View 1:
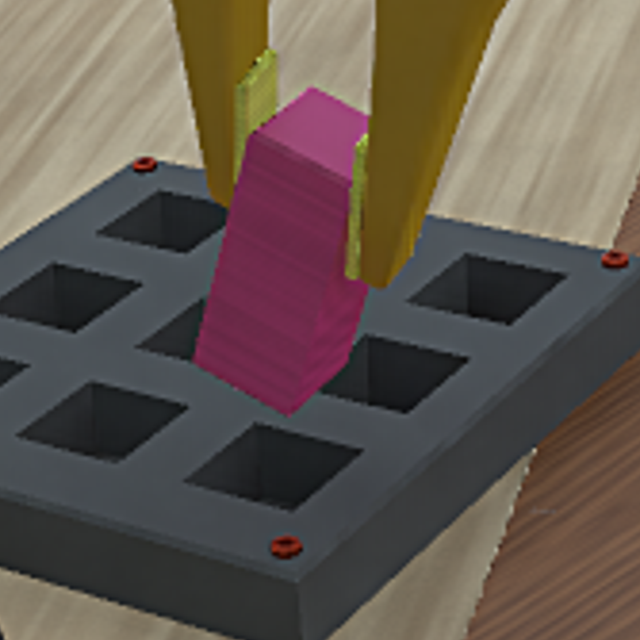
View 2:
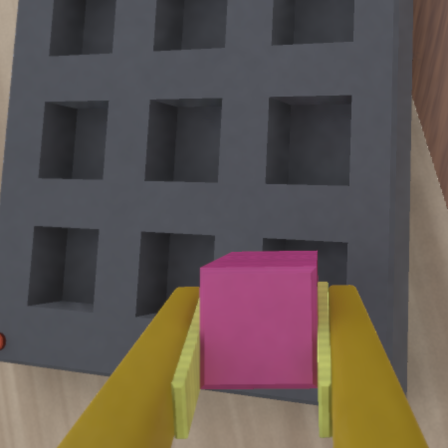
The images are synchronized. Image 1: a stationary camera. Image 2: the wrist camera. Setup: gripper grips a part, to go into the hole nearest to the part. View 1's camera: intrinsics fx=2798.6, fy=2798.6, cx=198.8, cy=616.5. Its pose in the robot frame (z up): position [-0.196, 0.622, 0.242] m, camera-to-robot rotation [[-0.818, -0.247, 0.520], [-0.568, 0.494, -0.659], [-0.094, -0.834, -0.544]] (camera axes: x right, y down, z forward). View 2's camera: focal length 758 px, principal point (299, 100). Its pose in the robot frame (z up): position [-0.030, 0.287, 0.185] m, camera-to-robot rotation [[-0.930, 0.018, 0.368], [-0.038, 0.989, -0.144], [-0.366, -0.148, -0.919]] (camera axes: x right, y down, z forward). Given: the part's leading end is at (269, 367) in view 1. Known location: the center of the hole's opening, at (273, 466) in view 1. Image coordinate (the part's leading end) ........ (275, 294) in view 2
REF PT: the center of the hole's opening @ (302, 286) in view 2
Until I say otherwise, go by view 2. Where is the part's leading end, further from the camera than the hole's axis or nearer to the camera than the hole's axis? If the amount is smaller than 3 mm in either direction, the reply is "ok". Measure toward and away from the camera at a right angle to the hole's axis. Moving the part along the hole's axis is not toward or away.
ok
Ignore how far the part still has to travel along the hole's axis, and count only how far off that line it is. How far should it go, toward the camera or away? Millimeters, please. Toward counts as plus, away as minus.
-0.9 mm
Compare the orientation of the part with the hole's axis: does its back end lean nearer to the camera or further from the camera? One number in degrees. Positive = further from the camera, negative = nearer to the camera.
-19
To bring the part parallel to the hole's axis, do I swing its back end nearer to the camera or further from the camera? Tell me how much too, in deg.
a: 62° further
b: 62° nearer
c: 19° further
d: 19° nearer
c
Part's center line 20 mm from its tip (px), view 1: (295, 268)
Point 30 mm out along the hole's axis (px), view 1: (258, 299)
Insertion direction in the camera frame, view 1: [0.09, 0.83, 0.54]
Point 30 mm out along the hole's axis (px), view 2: (247, 298)
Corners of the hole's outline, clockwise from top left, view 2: (262, 237), (347, 242), (345, 338), (258, 329)
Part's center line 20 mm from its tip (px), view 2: (269, 306)
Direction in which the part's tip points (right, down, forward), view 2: [0.03, 0.14, 0.99]
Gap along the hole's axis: 18.4 mm
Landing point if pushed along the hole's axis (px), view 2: (306, 287)
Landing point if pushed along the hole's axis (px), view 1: (278, 467)
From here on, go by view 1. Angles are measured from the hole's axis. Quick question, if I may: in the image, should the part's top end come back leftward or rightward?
It should come back 16° leftward.
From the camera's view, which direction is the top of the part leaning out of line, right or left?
Right
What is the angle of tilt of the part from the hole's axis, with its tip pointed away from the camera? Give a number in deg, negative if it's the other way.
12
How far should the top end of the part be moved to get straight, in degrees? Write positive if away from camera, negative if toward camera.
+12°
